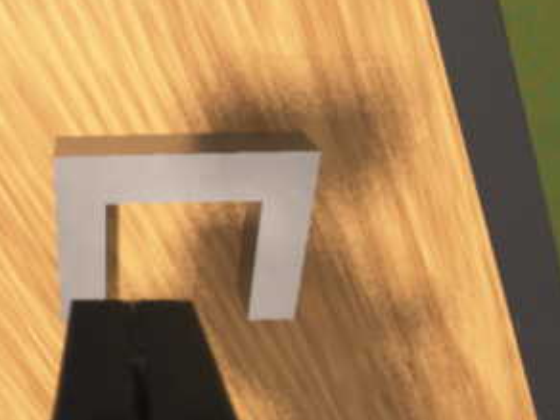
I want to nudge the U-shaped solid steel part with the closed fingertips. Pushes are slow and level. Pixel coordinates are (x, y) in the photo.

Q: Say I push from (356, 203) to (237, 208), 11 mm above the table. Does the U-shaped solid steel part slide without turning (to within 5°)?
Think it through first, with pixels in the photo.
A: In the photo, it goes mostly left.
The center of mass is at (178, 212).
The push's line passes through the center of mass.
Pushing left, through the center of mass, slides it with almost no turn.
Answer: Yes
